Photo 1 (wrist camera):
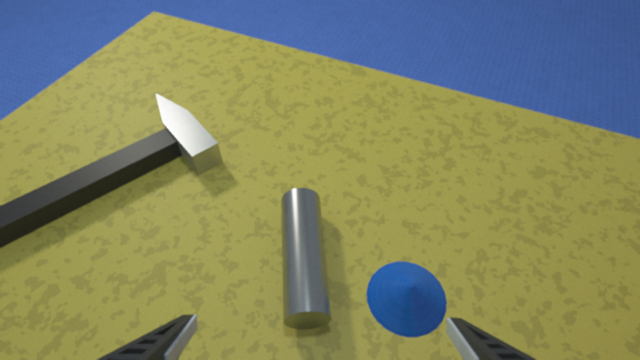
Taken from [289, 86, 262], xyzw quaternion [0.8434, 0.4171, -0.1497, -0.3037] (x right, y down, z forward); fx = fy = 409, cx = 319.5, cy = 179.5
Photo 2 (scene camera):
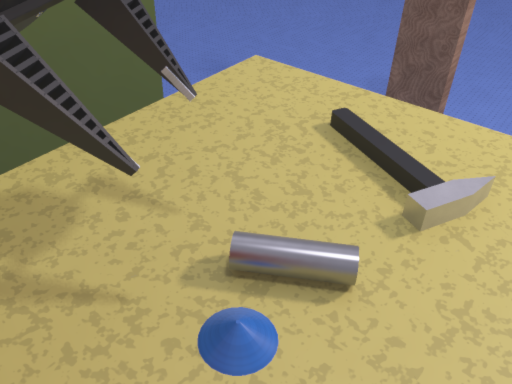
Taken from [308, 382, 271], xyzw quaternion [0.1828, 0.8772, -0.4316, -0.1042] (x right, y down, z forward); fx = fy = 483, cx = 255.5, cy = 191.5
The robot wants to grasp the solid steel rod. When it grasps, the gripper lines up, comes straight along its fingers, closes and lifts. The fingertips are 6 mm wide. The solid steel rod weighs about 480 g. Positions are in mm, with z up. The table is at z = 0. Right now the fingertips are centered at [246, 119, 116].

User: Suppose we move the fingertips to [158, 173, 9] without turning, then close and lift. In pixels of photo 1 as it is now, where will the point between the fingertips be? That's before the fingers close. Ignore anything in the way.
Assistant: [305, 236]

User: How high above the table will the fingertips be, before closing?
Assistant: 9 mm

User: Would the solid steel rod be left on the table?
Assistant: No.

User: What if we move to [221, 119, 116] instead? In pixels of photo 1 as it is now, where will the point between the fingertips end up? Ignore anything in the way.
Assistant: [281, 271]

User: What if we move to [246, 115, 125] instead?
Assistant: [311, 319]

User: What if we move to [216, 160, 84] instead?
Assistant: [350, 249]

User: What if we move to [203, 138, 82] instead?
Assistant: [298, 256]
